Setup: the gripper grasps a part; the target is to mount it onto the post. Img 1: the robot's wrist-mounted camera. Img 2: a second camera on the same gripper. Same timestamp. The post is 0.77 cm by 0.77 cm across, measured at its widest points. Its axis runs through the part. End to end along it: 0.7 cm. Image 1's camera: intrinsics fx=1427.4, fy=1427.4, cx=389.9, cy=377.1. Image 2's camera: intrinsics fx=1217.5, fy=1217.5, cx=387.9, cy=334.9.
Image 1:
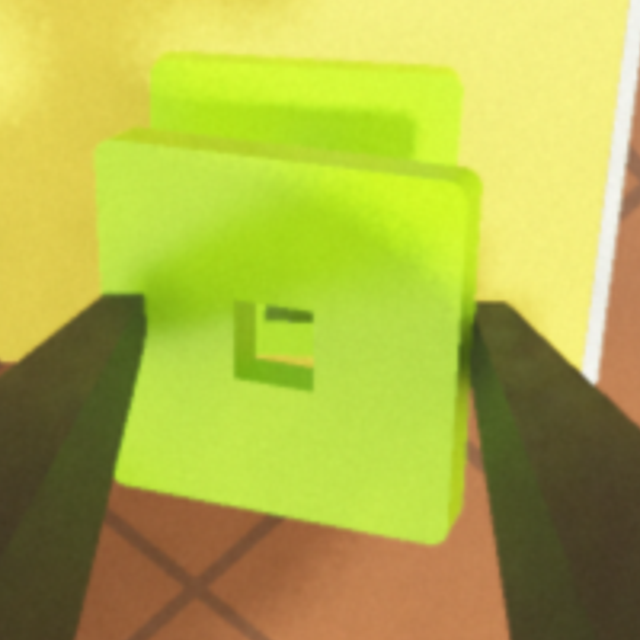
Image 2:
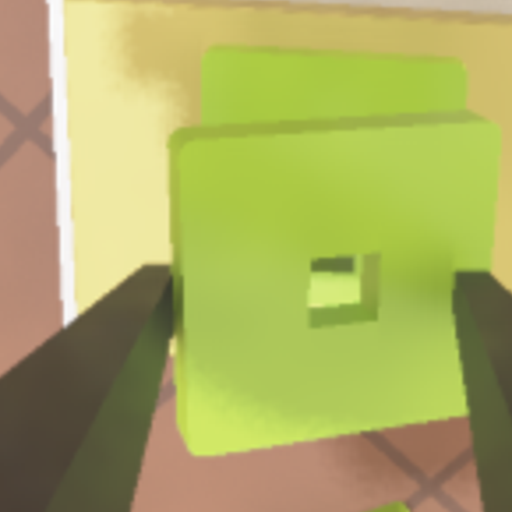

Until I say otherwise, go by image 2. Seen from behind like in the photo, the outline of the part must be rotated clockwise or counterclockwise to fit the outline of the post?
clockwise
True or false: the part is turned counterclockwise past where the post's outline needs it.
True
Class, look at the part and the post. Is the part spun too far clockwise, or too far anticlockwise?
anticlockwise
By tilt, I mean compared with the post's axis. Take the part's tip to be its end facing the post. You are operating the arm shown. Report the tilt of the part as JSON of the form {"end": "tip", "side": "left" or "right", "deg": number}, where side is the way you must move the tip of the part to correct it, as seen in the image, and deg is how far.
{"end": "tip", "side": "right", "deg": 20}
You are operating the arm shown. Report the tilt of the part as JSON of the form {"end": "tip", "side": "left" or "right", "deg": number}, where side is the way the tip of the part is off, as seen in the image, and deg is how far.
{"end": "tip", "side": "left", "deg": 20}
